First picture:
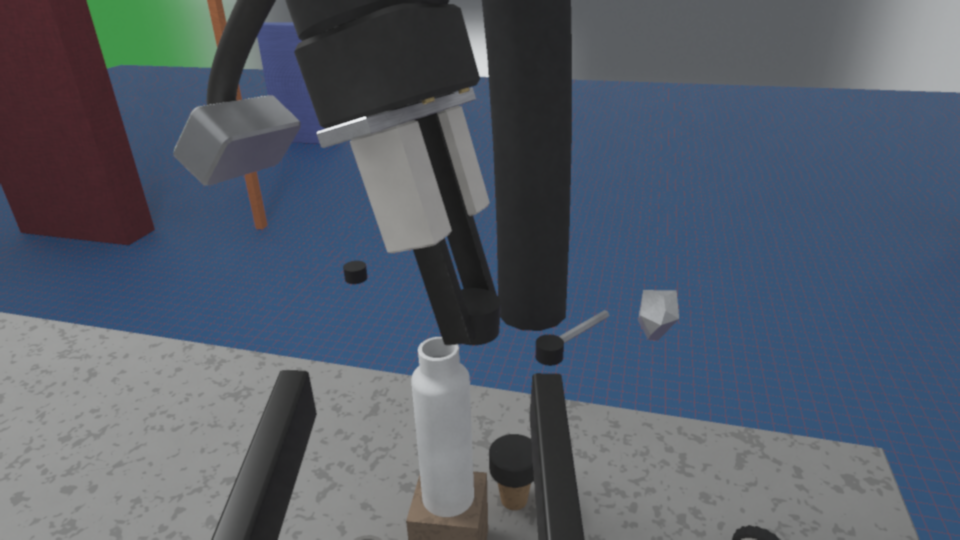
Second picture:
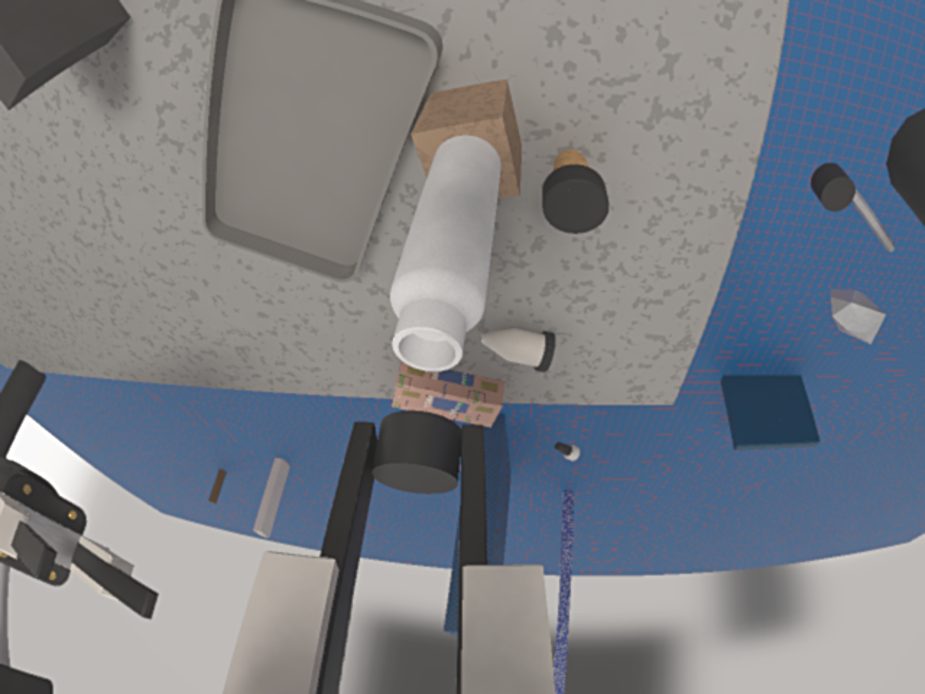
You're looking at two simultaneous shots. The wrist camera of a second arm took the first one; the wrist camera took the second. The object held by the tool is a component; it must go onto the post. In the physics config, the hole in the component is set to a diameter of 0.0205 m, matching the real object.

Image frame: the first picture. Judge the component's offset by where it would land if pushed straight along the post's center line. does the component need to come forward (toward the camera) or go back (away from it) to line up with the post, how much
back, 9 mm
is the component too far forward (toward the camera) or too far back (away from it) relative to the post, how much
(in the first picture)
too far forward, 9 mm
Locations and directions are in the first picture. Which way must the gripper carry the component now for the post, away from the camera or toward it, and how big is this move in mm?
Away from the camera, 9 mm.
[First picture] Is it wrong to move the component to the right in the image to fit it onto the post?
Yes
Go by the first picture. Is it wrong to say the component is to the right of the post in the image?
No
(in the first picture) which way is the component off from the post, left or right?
right
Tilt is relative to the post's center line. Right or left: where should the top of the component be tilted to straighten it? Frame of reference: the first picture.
left
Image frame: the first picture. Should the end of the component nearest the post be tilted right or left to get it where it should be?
right
